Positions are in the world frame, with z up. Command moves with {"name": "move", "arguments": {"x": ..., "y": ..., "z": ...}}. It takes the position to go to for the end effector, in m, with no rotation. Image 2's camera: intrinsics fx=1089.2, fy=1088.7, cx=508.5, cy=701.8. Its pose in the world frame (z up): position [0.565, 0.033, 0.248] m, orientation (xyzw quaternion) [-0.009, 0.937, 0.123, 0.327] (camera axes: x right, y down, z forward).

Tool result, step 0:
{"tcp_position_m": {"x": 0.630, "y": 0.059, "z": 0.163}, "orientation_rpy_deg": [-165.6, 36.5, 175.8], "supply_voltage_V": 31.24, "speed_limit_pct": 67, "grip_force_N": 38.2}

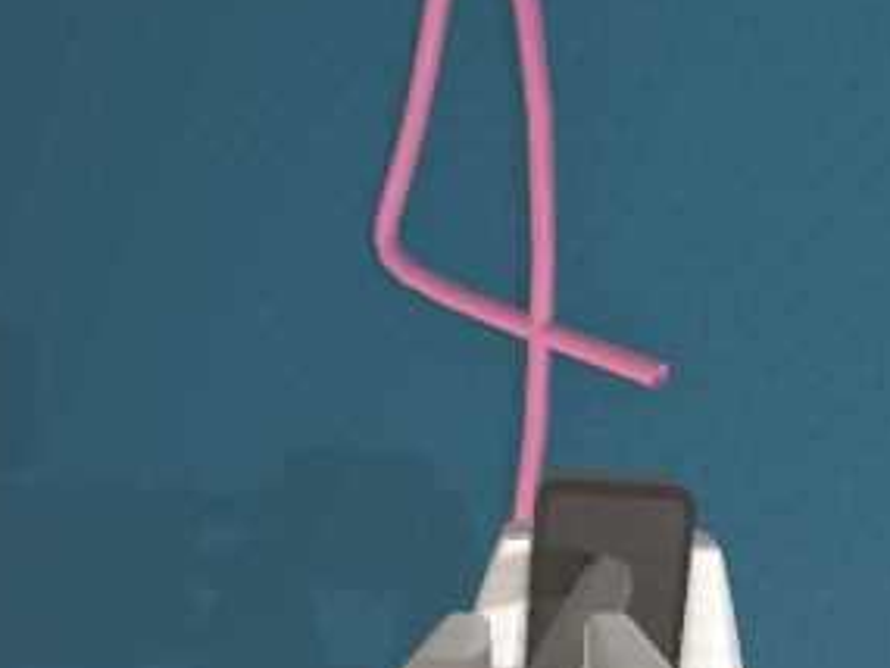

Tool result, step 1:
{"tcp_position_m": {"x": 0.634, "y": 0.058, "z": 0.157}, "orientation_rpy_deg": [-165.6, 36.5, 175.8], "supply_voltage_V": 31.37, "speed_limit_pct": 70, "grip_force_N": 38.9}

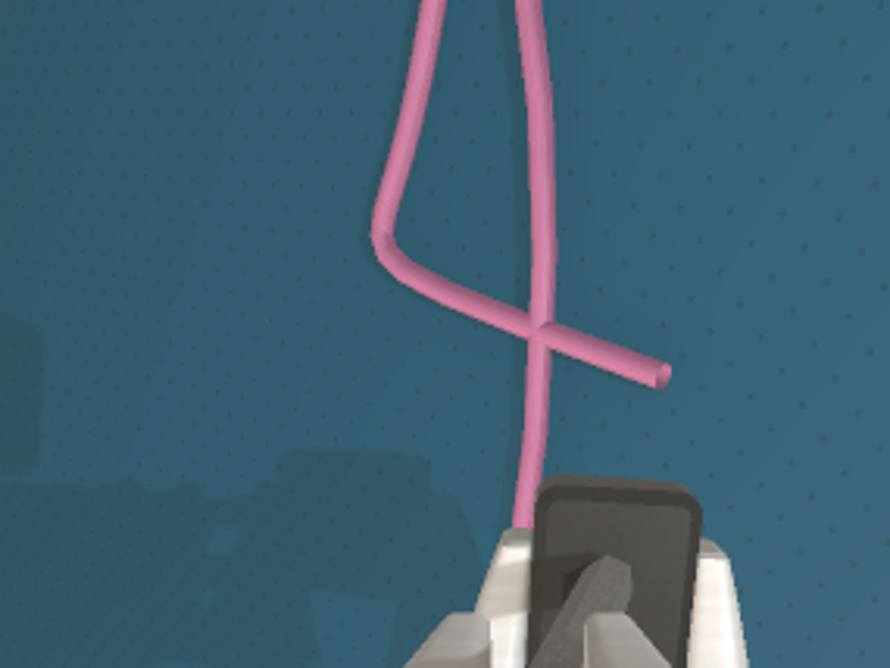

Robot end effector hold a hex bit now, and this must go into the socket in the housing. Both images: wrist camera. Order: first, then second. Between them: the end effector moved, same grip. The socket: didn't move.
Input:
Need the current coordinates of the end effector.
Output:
{"x": 0.634, "y": 0.058, "z": 0.157}
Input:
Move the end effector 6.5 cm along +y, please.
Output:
{"name": "move", "arguments": {"x": 0.634, "y": 0.123, "z": 0.157}}
